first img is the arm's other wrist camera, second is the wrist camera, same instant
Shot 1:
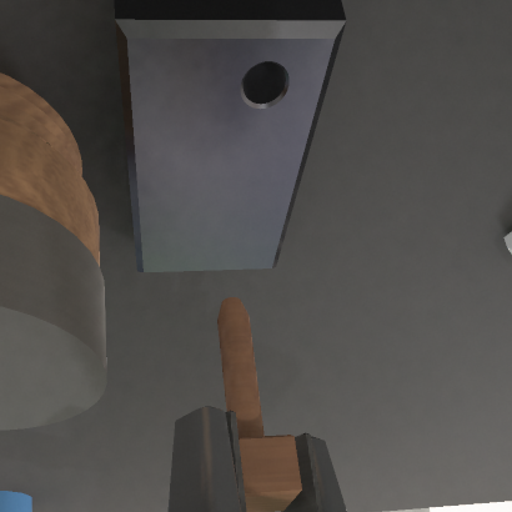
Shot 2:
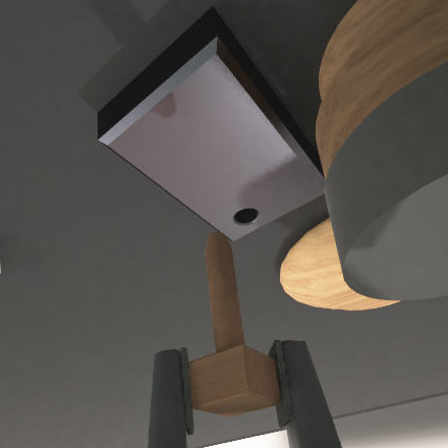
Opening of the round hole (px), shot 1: (264, 86)
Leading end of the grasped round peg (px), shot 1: (231, 302)
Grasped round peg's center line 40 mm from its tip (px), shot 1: (253, 492)
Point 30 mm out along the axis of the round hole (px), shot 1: (288, 227)
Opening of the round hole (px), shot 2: (246, 217)
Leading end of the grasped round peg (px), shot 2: (216, 237)
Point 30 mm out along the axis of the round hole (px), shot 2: (259, 302)
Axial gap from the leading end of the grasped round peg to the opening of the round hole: 24.1 mm
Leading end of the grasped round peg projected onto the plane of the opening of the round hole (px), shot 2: (206, 158)
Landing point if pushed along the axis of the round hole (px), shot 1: (220, 209)

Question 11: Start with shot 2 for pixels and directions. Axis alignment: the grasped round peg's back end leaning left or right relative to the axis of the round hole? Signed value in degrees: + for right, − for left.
0

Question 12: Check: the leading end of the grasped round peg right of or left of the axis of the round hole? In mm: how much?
Left, 8.7 mm

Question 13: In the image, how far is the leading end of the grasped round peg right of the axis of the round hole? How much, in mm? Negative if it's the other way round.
-8.7

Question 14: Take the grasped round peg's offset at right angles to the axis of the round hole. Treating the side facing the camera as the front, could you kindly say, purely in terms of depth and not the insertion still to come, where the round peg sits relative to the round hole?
In front of it

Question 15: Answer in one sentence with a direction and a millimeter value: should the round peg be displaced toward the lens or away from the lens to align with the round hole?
It should be displaced 26.8 mm away from the lens.
